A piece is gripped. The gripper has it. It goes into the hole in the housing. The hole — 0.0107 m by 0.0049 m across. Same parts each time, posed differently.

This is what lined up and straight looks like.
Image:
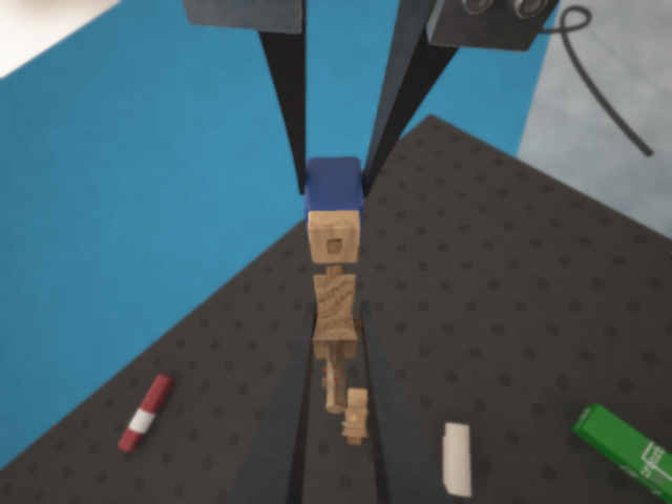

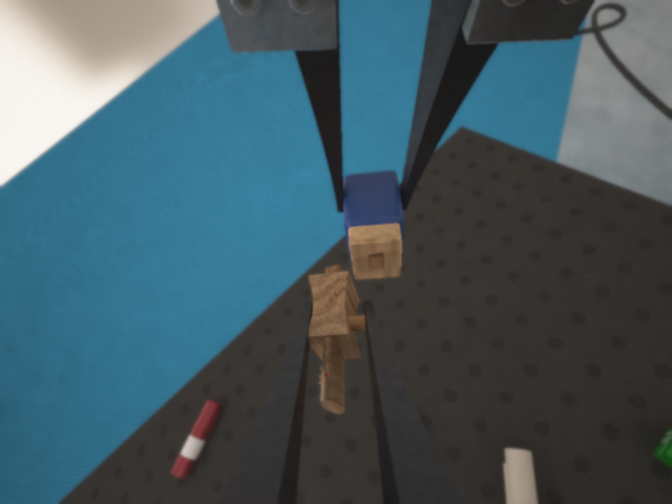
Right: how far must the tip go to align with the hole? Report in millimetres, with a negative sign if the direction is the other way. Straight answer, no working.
+13.4
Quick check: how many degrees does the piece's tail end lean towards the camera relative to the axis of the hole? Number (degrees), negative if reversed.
+1
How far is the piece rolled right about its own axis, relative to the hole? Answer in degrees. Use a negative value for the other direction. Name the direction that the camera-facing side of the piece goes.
-6
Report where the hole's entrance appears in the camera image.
[376, 261]
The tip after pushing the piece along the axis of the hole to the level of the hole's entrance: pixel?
[335, 262]

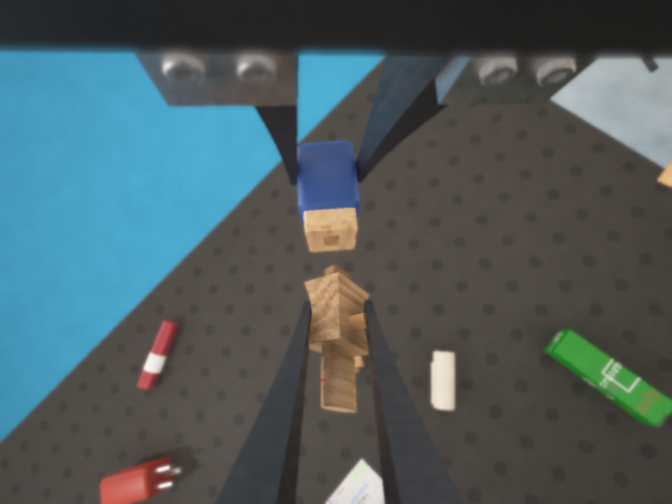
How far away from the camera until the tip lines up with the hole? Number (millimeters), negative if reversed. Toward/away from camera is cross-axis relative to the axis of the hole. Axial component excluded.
+1.7
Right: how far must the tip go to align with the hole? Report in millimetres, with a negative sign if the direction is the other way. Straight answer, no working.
-1.1
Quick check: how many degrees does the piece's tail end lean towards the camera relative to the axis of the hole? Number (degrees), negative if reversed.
+14
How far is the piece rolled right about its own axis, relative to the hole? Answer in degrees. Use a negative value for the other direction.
-31
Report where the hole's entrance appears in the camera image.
[331, 241]
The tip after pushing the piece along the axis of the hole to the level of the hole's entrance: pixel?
[335, 239]

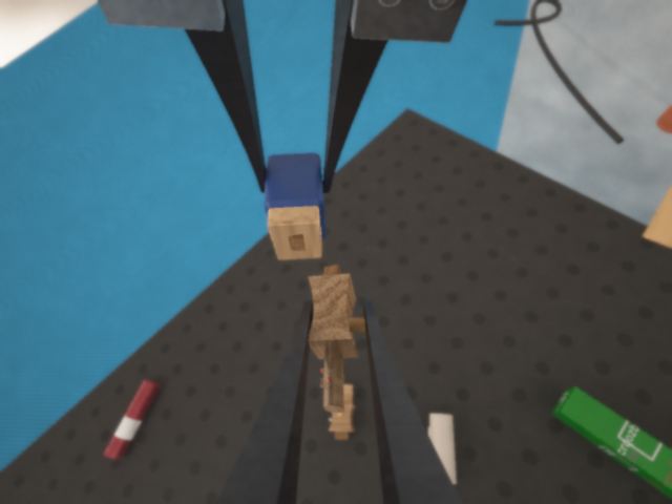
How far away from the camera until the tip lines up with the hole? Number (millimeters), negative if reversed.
+0.7
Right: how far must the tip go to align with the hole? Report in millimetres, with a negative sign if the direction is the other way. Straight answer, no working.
-11.5
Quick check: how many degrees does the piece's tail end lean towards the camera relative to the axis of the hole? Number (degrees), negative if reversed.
0
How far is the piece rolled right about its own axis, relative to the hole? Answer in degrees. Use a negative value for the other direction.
-7
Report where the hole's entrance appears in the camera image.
[297, 243]
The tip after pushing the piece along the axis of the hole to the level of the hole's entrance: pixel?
[331, 241]
